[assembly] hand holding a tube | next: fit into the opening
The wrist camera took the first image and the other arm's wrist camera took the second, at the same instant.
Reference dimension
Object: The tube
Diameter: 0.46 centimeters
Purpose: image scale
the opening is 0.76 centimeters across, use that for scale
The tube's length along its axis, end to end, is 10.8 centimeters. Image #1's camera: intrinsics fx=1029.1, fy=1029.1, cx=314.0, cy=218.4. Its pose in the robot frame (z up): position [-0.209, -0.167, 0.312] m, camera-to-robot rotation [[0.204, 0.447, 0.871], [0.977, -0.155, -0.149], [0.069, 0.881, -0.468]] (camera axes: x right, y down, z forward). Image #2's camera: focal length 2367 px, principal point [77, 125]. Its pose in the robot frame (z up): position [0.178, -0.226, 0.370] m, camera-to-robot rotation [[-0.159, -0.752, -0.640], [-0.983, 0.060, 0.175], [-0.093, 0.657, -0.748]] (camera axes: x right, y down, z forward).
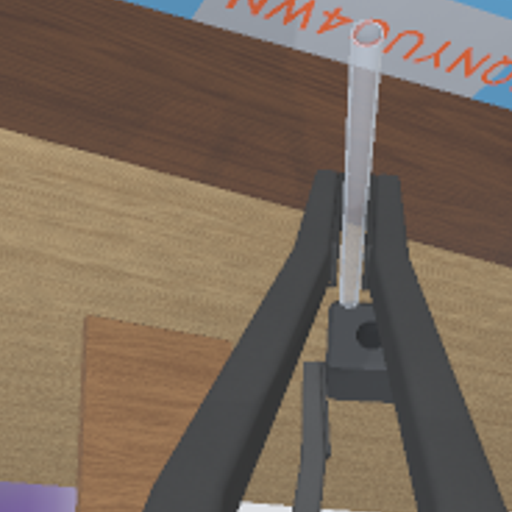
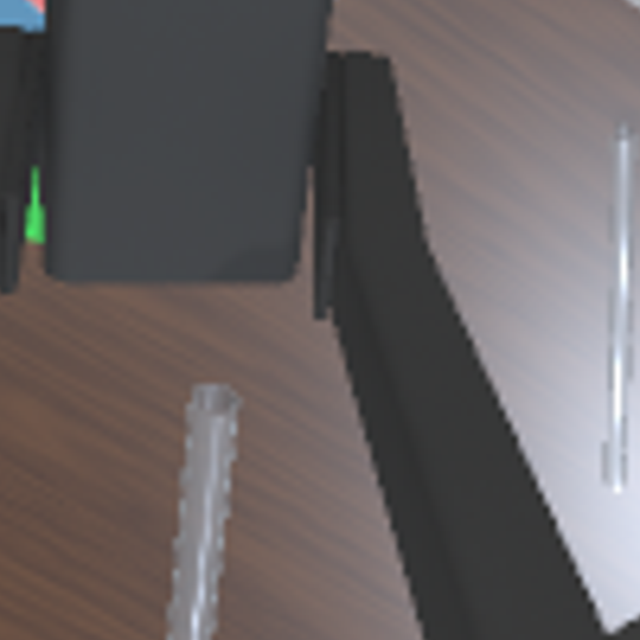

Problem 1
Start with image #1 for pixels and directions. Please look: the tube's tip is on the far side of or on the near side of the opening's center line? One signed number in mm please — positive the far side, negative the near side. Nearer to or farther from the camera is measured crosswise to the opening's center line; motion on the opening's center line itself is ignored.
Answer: 0.9
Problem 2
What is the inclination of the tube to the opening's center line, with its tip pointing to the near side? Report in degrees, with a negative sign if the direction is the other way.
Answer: 0
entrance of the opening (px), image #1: [371, 335]
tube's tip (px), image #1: [348, 299]
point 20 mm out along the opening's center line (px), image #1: [374, 308]
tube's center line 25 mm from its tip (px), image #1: [351, 258]
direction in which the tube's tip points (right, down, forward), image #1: [0.01, 0.41, 0.91]
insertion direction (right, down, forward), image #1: [0.01, 0.41, 0.91]
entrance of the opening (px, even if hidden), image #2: [164, 230]
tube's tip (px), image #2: [214, 399]
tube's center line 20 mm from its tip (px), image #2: [200, 541]
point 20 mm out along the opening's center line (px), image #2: [151, 391]
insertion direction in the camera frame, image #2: [0.04, -0.79, -0.62]
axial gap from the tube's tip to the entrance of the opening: 22.2 mm
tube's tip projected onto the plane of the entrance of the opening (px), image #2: [233, 221]
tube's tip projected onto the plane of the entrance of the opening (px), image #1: [346, 329]
